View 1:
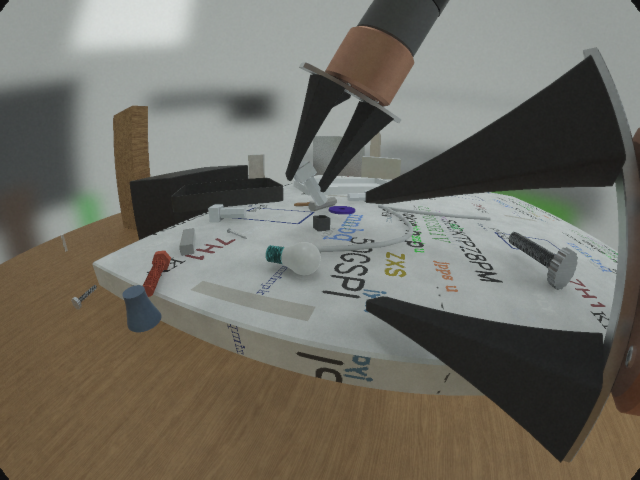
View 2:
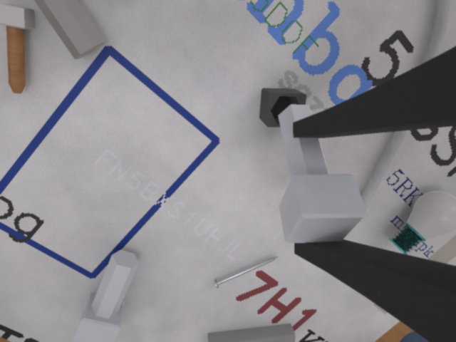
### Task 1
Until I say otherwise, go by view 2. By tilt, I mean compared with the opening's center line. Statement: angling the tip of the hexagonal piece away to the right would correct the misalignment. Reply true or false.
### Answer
false
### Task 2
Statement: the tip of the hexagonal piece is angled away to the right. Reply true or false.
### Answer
true
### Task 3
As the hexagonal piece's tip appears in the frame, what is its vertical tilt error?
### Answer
Tip tilted up
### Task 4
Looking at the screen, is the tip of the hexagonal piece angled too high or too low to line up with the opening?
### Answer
Too high
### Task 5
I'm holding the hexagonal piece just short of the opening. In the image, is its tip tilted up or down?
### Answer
Up
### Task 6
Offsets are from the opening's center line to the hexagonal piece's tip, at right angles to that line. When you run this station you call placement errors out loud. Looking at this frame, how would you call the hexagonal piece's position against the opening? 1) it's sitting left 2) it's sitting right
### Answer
1
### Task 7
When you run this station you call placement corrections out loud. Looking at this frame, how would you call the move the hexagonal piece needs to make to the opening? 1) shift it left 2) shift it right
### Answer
2
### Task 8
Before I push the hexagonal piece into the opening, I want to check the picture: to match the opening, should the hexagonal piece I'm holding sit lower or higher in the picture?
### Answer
lower
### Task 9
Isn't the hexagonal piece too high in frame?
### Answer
Yes
